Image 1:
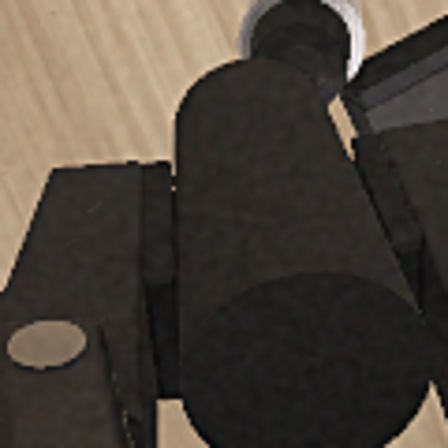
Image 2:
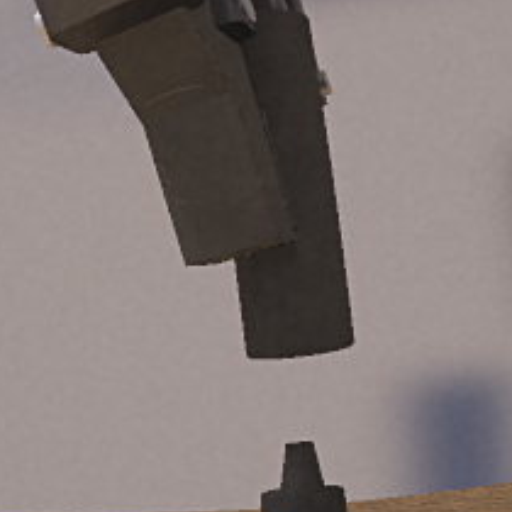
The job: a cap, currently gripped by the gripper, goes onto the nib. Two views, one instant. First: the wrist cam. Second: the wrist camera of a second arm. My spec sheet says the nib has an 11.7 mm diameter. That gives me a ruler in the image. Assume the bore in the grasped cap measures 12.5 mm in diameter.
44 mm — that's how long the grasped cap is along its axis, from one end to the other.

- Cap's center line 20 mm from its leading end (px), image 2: [281, 201]
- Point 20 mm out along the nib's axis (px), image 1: [290, 158]
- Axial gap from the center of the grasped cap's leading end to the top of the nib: 11.8 mm
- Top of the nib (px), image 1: [297, 87]

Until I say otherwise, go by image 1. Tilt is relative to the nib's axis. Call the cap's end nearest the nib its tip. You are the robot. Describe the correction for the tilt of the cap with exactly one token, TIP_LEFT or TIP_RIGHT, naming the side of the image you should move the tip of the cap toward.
TIP_RIGHT

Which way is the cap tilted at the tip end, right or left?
Left
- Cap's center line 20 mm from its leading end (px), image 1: [271, 215]
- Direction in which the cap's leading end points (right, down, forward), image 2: [0.12, 0.99, -0.09]
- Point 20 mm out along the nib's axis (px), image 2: [287, 286]
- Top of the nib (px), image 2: [299, 442]

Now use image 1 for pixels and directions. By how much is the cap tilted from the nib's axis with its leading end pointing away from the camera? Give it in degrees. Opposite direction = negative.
+1
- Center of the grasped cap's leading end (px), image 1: [251, 130]

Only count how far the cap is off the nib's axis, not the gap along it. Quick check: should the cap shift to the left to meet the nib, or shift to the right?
It should shift to the right.

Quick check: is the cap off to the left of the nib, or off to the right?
It's off to the left.
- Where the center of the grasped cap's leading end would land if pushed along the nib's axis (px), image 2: [307, 439]
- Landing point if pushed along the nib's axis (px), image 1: [259, 91]
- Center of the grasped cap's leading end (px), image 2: [300, 351]

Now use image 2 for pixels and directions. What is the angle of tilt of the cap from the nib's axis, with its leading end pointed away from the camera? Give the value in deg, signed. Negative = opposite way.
+8

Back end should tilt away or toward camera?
away
